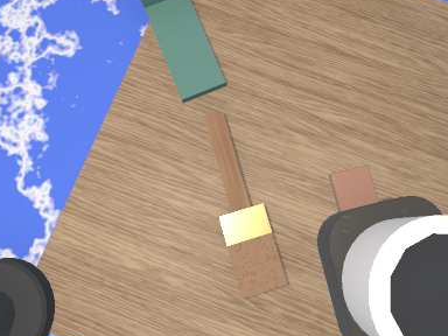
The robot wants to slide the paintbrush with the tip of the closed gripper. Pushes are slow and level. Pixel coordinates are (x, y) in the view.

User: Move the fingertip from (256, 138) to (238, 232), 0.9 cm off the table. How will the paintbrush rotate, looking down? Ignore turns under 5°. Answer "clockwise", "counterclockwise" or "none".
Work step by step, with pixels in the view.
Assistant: In the view, it goes mostly down.
The center of mass is at (242, 213).
The push's line passes through the center of mass.
Pushing down, through the center of mass, slides it with almost no turn.
Answer: none
